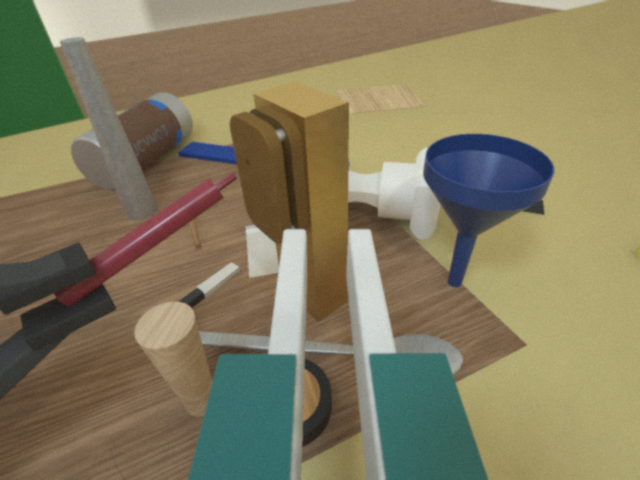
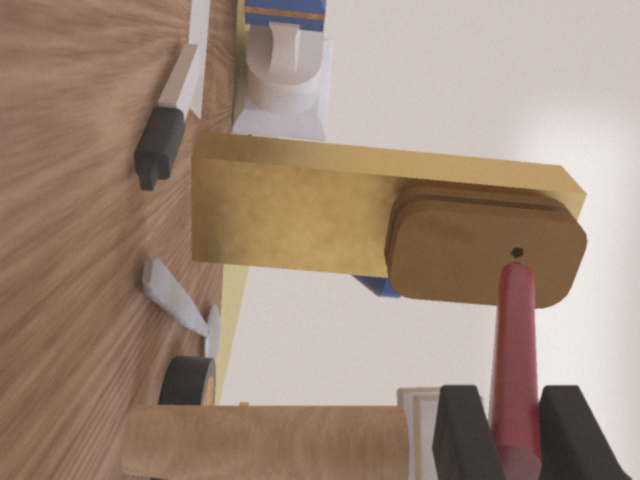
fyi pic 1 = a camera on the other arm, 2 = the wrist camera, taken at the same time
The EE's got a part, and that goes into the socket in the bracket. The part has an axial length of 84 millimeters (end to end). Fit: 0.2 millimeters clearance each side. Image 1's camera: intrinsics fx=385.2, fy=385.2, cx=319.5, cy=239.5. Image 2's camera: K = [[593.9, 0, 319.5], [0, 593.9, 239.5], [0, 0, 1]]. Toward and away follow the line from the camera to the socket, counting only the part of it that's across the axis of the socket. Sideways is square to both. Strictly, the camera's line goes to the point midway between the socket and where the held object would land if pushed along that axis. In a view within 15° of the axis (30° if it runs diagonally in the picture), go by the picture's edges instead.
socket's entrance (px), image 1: x=248, y=163
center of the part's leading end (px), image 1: x=234, y=175
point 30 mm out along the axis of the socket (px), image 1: x=184, y=188
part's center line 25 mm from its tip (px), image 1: x=186, y=208
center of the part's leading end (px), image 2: x=516, y=266
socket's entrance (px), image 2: x=517, y=252
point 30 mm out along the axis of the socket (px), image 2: x=550, y=312
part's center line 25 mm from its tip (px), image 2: x=515, y=307
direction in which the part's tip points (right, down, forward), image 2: [0.30, -0.38, 0.88]
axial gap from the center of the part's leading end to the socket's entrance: 8 mm
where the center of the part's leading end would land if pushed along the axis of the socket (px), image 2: x=508, y=253
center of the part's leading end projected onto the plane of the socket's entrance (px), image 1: x=249, y=169
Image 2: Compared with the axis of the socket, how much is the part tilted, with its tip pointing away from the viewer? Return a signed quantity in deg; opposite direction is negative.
15
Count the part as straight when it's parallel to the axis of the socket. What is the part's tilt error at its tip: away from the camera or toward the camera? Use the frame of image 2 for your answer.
The tip is off by 15° away from the camera.
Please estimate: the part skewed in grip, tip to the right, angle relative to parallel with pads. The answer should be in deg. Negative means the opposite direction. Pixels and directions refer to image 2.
17
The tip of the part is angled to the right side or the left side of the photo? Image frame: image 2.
It is angled to the right side.
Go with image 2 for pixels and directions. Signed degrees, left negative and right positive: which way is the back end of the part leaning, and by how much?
-11°
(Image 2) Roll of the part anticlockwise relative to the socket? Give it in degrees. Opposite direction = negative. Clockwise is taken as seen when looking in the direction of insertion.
3
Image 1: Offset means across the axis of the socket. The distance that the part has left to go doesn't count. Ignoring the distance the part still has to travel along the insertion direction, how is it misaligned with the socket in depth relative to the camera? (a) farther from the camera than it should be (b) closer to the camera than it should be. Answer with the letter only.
a
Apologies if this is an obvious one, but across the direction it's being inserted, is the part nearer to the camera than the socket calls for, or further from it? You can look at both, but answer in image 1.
further
